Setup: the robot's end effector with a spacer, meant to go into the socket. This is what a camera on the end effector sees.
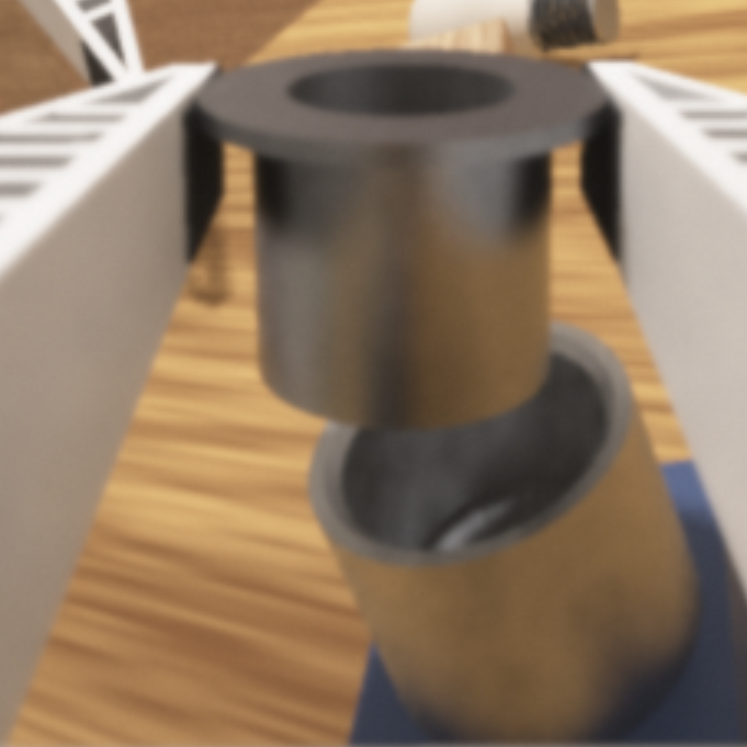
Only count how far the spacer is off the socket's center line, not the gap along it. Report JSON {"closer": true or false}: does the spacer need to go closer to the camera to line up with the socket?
{"closer": false}
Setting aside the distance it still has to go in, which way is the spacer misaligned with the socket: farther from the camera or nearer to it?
Nearer
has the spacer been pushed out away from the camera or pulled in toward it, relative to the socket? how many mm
pulled in toward the camera, 2.3 mm
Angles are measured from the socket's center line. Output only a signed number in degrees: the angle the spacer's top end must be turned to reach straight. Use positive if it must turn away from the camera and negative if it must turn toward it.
-6
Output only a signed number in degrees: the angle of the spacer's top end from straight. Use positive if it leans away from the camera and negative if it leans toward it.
6
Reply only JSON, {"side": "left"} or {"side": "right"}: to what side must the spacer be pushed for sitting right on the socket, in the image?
{"side": "right"}
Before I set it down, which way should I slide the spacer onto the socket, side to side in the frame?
Right
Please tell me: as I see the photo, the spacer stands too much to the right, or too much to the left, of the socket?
Too much to the left
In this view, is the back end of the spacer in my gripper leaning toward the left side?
No
